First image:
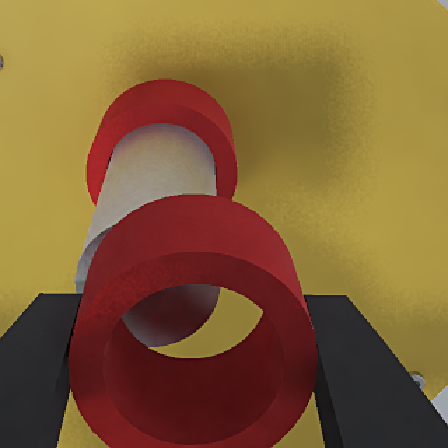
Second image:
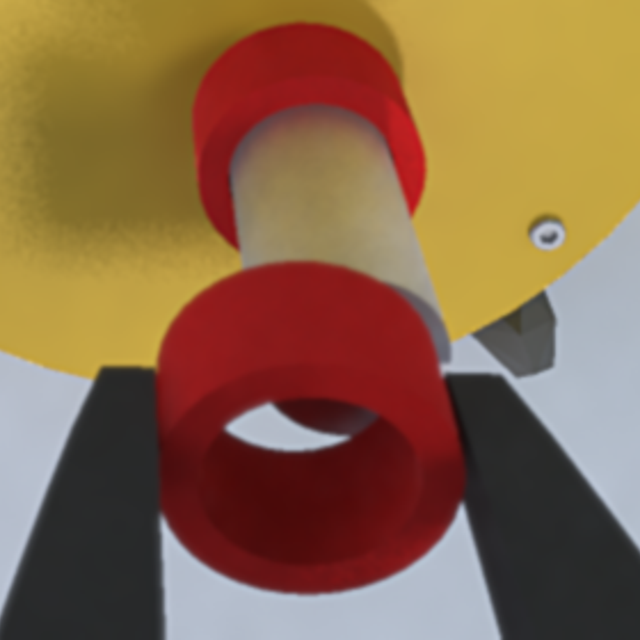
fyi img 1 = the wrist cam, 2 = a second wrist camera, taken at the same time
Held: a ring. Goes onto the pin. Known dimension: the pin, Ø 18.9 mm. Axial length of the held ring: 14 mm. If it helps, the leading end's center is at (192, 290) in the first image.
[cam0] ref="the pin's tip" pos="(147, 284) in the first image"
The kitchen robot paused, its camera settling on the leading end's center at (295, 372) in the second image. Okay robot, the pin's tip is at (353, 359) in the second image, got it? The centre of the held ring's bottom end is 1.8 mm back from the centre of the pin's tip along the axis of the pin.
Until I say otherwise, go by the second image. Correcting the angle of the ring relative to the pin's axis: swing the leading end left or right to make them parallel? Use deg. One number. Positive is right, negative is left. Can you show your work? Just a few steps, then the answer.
Leading end at (295, 372)
10 mm back along its center line: (304, 448)
If it were straight, that would be at (308, 446)
The difference has a component of 3.6 px left
At about 11.17 px/mm, that's 3.6 / 11.17 = 0.3 mm
Its back end leans asin(0.3 / 10) = 2° that way, so its leading end points right
So: -2

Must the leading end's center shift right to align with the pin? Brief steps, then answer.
Leading end at (295, 372), pin at (353, 359)
Gap along the axis ≈ 1.8 mm
Pushed straight on, it lands at (293, 360)
Its miss has a component of 58.8 px left
Scale that way ≈ 10.36 px/mm
Offset = 58.8 / 10.36 = 5.7 mm
So: Yes
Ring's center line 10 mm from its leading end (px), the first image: (193, 341)
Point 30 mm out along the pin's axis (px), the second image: (409, 608)
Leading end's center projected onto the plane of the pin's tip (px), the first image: (192, 282)

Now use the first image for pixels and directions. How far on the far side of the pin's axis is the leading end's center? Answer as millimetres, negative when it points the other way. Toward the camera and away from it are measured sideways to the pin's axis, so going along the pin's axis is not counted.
-0.6

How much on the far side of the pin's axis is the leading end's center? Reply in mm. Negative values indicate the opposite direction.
-0.6
